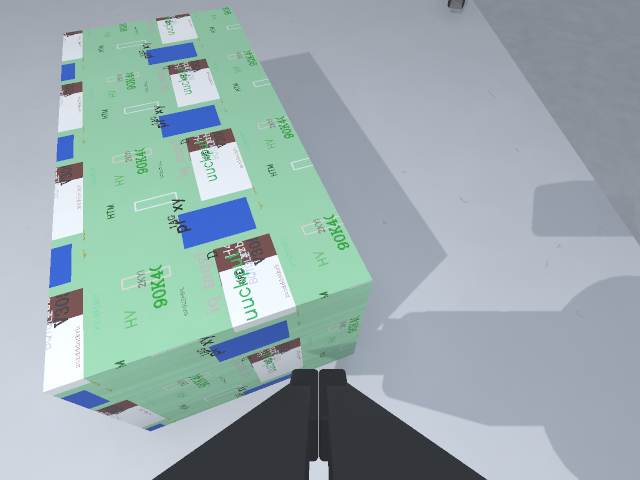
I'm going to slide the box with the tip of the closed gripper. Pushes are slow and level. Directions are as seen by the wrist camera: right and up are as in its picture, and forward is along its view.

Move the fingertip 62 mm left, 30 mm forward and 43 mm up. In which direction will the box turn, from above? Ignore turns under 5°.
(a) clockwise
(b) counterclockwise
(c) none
a

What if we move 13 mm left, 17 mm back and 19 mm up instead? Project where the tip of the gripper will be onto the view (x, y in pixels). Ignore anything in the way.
[270, 341]

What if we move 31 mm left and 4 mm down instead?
[224, 399]

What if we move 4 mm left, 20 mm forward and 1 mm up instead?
[309, 362]

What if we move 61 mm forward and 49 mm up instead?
[319, 236]
